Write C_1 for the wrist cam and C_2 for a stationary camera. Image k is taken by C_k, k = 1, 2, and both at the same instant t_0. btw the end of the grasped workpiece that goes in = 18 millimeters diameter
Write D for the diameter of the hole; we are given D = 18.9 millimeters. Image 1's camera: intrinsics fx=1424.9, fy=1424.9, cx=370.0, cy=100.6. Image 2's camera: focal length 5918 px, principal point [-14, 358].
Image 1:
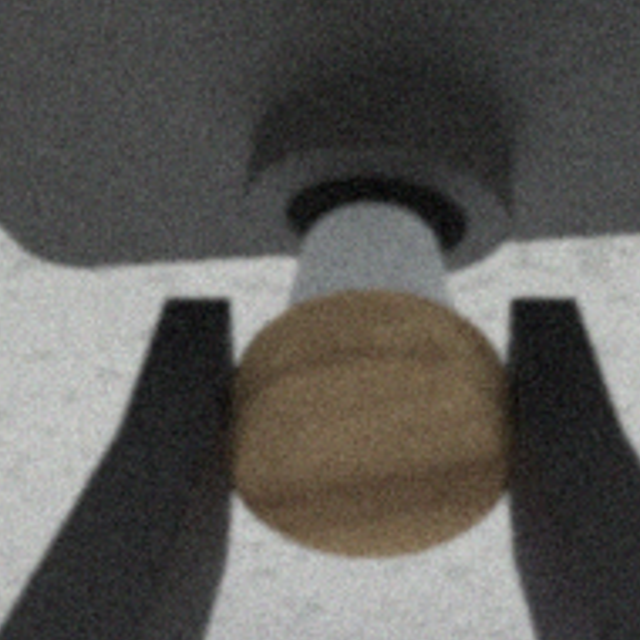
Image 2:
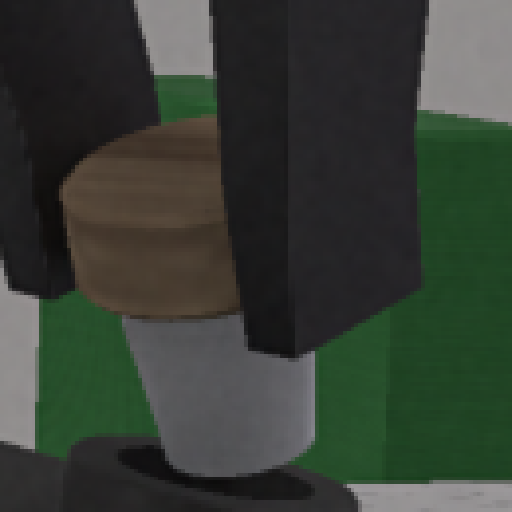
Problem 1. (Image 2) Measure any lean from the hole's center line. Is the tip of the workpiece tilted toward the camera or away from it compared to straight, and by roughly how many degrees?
Away from the camera, 15°
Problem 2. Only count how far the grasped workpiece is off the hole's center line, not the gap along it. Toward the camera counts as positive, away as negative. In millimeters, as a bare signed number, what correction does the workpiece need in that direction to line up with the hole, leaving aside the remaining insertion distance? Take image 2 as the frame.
1
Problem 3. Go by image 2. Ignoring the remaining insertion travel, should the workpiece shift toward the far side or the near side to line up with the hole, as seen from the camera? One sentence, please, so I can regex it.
It should shift toward the near side.
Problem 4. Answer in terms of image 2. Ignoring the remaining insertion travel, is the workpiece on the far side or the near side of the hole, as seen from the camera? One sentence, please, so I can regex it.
It is on the far side.
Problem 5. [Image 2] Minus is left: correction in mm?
-2 mm
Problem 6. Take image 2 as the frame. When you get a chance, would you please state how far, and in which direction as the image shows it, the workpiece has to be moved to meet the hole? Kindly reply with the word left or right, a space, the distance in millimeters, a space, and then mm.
left 2 mm
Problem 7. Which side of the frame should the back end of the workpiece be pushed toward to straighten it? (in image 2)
Right
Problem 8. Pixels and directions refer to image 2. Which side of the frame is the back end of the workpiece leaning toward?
Left
